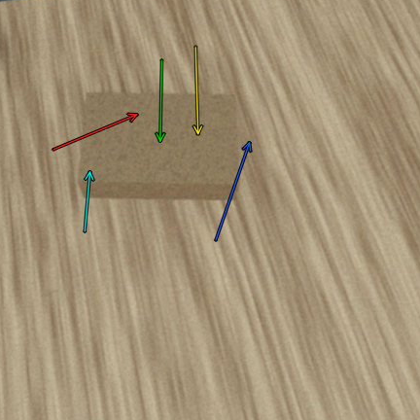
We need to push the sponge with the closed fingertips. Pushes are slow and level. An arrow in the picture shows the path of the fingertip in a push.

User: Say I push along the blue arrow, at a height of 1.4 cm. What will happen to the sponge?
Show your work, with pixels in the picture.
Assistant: The push goes from (215, 240) to (249, 142).
In the picture, it goes mostly up.
The center of mass is at (159, 146).
The push's line passes right of the center of mass.
Pushing up, right of the center of mass, turns it counterclockwise.
Answer: It slides, and turns counterclockwise by about 30° (seen from above).
